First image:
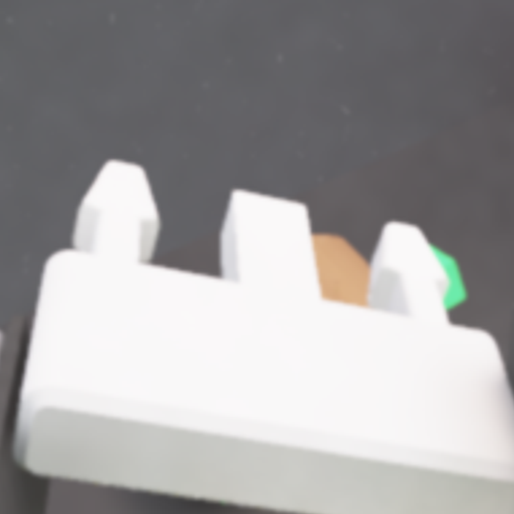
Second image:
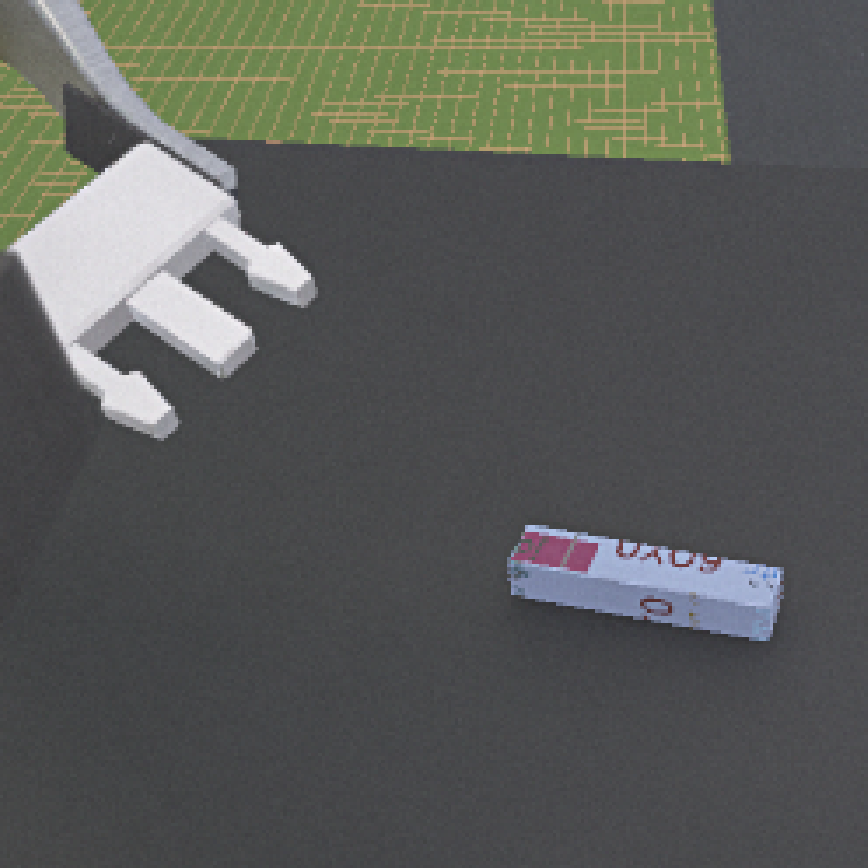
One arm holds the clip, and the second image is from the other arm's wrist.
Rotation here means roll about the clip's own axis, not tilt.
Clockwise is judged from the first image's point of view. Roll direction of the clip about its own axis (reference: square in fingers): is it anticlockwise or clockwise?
clockwise
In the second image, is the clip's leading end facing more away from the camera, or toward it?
toward
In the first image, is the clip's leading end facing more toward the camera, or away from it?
away
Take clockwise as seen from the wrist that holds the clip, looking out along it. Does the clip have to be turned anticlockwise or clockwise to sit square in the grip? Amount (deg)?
17 degrees anticlockwise
